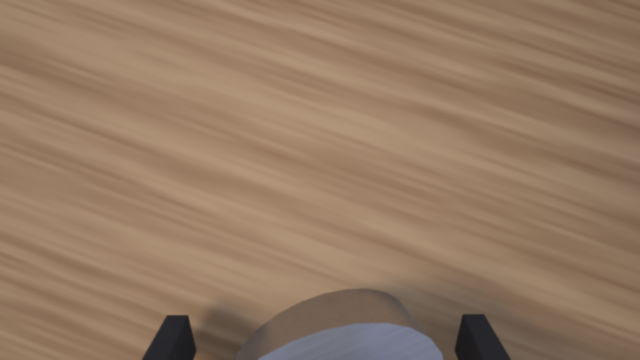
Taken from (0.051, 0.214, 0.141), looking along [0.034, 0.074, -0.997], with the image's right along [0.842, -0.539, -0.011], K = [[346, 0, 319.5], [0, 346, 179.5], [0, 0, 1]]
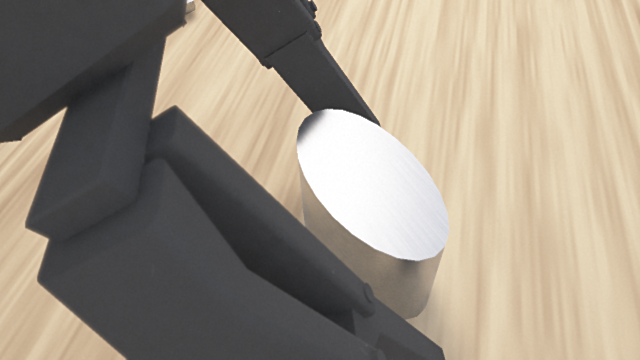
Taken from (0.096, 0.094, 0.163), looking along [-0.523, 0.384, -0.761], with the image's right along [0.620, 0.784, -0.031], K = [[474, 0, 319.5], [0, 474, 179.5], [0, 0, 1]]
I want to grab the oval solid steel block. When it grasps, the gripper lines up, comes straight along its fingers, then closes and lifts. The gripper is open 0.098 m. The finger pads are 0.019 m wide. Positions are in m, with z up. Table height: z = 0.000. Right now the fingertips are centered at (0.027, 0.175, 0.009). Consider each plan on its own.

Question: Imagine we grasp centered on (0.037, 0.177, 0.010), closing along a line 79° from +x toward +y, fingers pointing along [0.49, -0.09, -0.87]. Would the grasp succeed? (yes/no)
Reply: yes

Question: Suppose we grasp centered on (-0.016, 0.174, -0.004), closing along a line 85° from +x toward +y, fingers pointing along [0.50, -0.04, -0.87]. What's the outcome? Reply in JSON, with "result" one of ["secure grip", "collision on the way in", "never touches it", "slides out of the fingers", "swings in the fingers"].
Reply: {"result": "collision on the way in"}

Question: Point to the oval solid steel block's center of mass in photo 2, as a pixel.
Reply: (364, 210)

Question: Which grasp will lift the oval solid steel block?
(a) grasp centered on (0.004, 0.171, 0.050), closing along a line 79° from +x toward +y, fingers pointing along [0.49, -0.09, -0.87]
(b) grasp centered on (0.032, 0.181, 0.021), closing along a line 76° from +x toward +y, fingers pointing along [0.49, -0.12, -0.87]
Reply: (b)

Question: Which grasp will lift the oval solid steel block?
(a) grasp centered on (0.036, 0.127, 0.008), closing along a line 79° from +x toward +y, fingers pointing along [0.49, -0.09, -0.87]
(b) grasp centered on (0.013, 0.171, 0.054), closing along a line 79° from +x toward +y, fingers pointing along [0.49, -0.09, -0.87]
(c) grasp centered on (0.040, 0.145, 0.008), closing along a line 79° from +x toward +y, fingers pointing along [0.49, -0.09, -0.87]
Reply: (c)

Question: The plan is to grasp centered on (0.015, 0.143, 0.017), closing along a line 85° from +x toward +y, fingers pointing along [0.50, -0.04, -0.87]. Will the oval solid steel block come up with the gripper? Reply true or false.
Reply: true

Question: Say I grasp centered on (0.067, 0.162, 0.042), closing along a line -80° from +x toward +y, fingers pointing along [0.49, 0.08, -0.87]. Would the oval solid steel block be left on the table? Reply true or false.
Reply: true

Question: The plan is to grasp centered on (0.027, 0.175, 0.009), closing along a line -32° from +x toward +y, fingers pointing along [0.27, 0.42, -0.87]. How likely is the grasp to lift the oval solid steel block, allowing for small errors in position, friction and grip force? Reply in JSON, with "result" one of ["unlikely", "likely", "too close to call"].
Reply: {"result": "likely"}

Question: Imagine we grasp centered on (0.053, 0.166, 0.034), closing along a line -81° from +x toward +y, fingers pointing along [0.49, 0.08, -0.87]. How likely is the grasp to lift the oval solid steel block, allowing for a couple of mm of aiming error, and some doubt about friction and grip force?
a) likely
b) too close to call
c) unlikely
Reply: b
